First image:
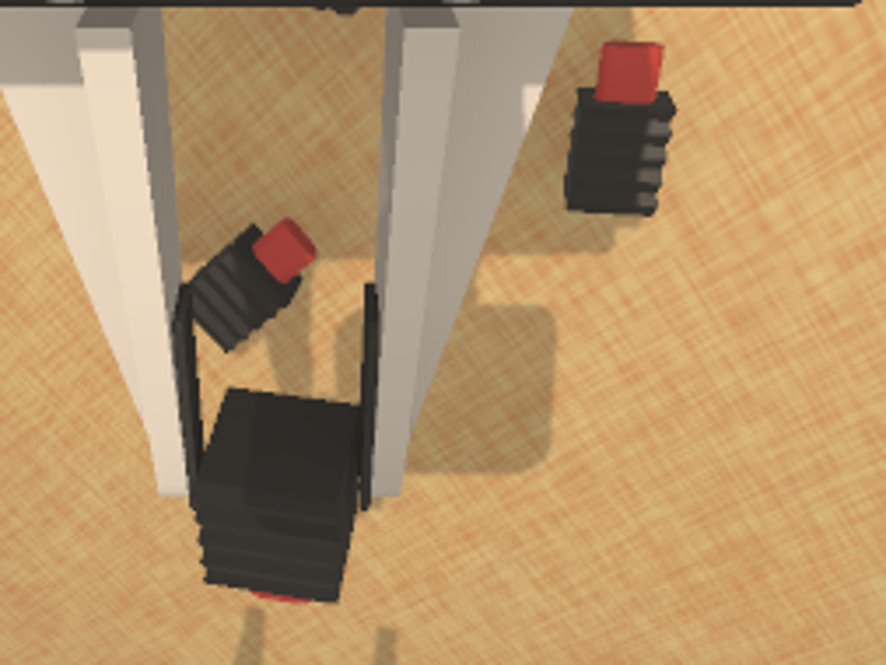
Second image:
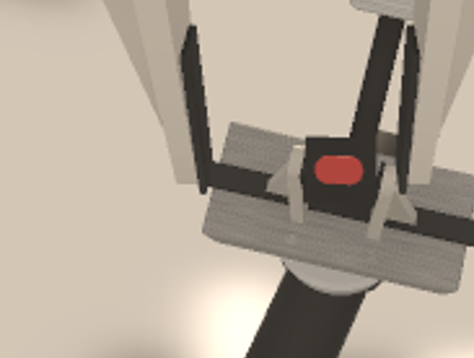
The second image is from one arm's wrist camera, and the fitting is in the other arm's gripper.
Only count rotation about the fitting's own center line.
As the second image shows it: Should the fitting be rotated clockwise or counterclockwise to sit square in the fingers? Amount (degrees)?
11 deg clockwise
